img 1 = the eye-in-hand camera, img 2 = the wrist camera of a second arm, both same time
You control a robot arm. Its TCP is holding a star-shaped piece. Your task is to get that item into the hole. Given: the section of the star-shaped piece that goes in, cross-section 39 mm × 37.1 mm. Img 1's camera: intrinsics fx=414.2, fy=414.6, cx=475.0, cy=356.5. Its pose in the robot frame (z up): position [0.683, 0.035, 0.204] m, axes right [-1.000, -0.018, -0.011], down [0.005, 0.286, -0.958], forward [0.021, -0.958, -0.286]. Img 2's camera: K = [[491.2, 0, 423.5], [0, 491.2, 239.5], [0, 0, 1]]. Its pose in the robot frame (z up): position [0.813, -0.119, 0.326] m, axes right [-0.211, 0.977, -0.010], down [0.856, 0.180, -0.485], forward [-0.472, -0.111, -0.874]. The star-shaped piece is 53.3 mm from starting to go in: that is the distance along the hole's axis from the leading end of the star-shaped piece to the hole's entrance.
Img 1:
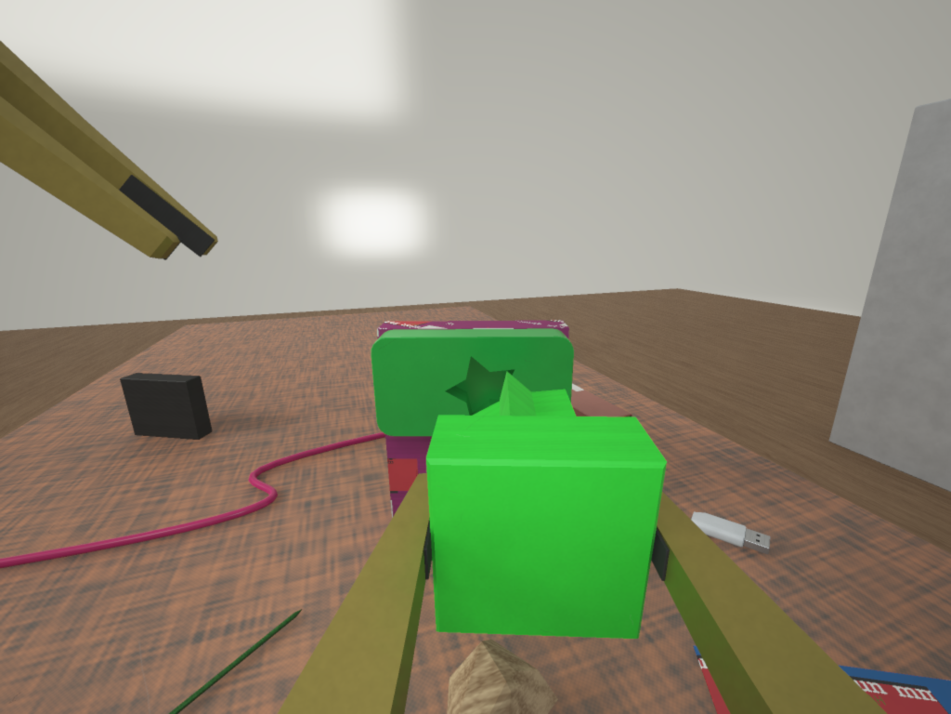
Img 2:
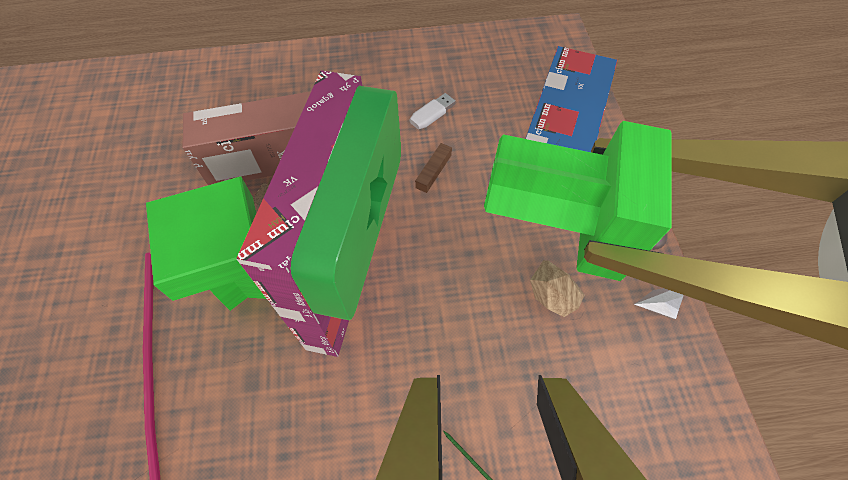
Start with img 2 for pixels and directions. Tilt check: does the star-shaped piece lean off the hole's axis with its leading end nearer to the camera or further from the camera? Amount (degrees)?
nearer, 1 deg

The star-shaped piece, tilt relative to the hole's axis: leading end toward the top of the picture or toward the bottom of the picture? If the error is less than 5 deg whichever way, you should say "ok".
ok

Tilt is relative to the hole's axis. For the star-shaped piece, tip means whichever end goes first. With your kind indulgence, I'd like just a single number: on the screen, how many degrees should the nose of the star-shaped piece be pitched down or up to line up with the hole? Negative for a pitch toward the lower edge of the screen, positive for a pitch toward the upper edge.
-3°

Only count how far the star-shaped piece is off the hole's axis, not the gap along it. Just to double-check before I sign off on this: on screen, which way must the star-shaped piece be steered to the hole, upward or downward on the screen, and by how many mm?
Downward, 18.8 mm

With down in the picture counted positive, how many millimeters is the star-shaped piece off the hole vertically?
-18.8 mm

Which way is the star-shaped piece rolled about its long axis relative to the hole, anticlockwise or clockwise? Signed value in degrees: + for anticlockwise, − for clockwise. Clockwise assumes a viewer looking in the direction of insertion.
0

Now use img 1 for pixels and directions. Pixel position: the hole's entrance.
(483,391)

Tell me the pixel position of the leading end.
(521,415)

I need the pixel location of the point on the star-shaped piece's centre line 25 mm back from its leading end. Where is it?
(526,447)

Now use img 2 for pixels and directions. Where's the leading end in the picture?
(490,176)

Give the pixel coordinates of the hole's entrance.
(377,196)

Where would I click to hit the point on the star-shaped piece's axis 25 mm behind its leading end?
(542,187)

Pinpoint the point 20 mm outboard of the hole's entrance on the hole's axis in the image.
(416,203)

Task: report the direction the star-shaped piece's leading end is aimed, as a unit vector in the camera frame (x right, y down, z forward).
[-0.97, -0.22, 0.09]

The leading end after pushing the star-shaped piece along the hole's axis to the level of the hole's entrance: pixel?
(383,158)

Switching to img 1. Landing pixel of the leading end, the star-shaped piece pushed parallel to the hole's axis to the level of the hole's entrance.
(512,372)

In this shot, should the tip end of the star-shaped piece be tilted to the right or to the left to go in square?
It should be tilted to the left.

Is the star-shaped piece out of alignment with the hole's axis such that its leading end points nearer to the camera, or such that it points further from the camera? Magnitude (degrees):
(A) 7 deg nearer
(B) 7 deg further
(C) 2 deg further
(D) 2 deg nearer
D

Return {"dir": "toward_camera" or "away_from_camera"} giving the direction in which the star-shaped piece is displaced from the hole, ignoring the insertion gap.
{"dir": "toward_camera"}

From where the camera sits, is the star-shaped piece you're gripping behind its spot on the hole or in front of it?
In front
